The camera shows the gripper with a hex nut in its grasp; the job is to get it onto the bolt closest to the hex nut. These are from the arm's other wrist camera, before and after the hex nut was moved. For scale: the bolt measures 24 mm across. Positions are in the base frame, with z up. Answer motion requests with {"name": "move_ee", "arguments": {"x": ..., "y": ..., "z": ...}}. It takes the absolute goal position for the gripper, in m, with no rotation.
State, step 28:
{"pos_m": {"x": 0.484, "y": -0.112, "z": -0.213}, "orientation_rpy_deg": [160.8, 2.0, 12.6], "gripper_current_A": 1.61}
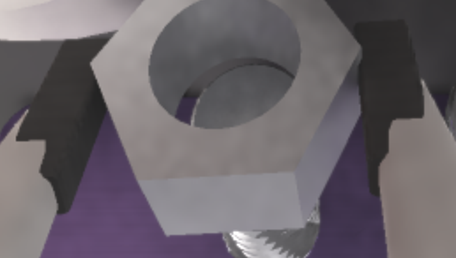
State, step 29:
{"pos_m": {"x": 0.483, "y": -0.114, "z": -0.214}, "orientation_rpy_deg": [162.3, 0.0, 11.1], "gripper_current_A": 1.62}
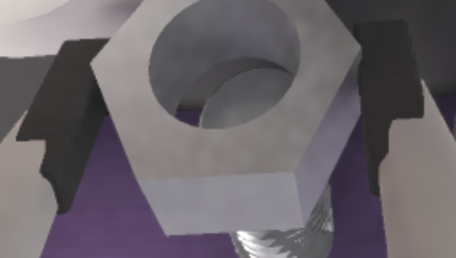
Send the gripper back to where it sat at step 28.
{"name": "move_ee", "arguments": {"x": 0.484, "y": -0.112, "z": -0.213}}
